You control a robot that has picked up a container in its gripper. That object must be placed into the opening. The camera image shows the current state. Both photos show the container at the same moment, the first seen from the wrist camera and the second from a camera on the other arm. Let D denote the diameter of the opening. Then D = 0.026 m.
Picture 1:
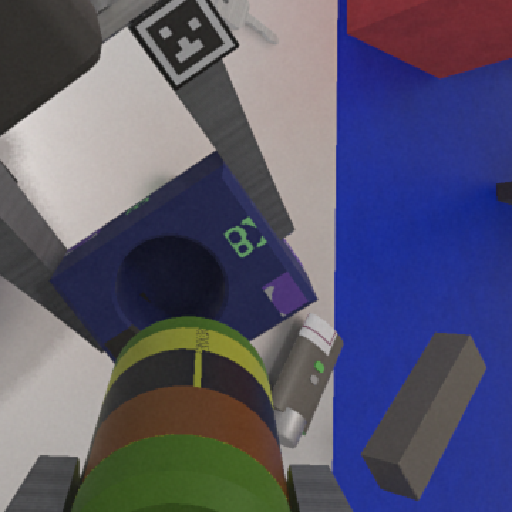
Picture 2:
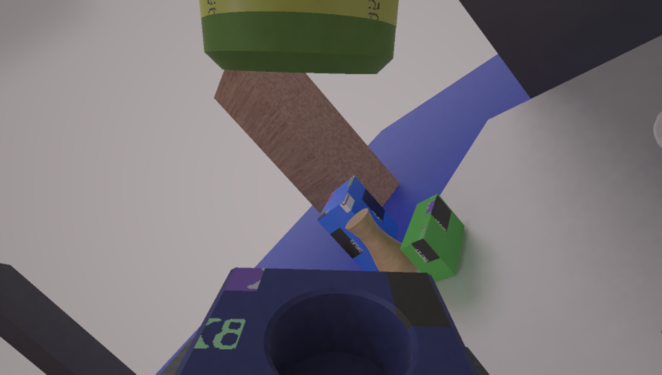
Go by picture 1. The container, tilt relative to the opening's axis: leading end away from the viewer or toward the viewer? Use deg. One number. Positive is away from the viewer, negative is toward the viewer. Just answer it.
0
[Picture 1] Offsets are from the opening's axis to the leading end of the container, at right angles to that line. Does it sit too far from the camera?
No.
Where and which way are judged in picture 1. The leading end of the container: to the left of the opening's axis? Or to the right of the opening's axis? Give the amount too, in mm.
right, 5.2 mm
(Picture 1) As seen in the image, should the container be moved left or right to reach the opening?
Left
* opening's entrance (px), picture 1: (169, 289)
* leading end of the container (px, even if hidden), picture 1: (190, 382)
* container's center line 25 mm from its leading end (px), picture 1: (183, 499)
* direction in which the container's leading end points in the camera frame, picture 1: [0.03, -0.21, 0.98]
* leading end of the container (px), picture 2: (301, 71)
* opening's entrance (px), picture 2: (340, 333)
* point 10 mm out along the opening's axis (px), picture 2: (342, 287)
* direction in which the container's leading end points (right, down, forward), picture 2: [-0.03, 0.94, 0.34]
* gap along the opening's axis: 45.2 mm
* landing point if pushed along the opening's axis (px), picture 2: (302, 333)
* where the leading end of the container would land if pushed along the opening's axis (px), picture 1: (193, 273)
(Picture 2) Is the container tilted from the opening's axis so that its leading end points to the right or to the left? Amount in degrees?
0 degrees
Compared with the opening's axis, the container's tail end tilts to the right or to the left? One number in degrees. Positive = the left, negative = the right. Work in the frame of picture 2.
0
